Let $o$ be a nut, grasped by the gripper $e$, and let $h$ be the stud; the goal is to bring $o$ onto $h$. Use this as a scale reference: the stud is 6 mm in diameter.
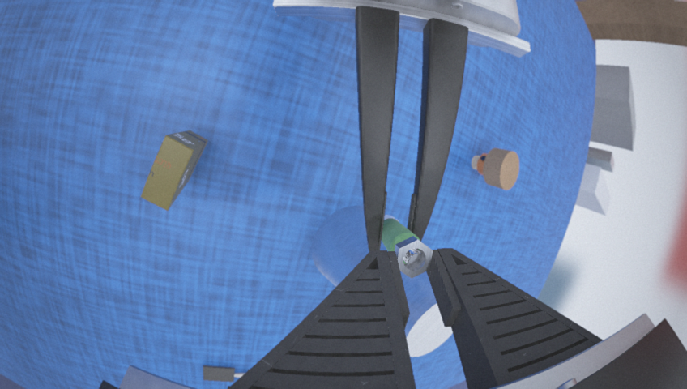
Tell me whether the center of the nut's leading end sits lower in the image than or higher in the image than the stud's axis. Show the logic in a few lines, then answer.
Leading end at [410, 254], stud at [417, 262]
Gap along the axis ≈ 0.2 mm
Pushed straight on, it lands at [410, 254]
Its miss has a component of 8.7 px toward the top of the picture
Scale that way ≈ 3.26 px/mm
Offset = 8.7 / 3.26 = 2.7 mm
Answer: Higher
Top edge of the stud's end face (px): [418, 252]
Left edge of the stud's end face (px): [408, 262]
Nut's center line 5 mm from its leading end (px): [414, 259]
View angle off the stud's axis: 25 degrees
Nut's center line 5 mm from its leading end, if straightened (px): [414, 259]
